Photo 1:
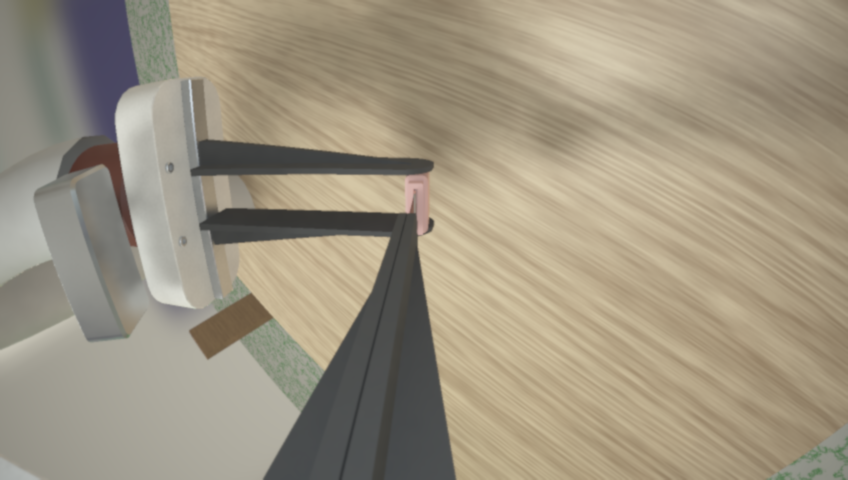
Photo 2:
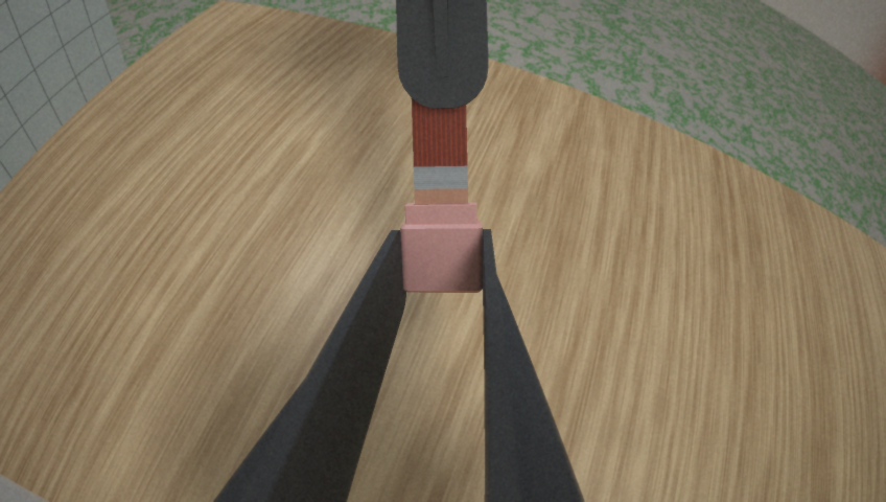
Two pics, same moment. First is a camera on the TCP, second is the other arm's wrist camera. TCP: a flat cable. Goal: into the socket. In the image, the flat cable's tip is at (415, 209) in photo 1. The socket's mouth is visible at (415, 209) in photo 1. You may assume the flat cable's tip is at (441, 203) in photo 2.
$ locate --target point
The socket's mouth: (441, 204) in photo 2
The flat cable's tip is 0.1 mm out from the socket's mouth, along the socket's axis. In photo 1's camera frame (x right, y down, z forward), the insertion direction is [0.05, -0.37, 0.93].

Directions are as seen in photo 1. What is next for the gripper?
It's lined up and straight, so slide it straight in.
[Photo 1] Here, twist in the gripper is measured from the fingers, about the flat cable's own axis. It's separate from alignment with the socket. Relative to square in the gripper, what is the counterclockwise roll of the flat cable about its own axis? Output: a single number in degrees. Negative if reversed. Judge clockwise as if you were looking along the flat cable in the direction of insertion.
0
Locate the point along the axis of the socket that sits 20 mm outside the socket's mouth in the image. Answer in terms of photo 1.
(411, 229)
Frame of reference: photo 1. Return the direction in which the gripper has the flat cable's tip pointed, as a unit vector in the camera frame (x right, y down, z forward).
[0.05, -0.37, 0.93]
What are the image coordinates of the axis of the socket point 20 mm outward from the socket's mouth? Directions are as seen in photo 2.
(439, 129)
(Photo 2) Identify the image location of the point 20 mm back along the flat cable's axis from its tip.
(439, 128)
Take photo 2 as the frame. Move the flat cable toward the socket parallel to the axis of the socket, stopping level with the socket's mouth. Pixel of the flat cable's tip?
(441, 204)
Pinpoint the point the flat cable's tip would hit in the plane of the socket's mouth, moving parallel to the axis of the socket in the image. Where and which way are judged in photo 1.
(415, 209)
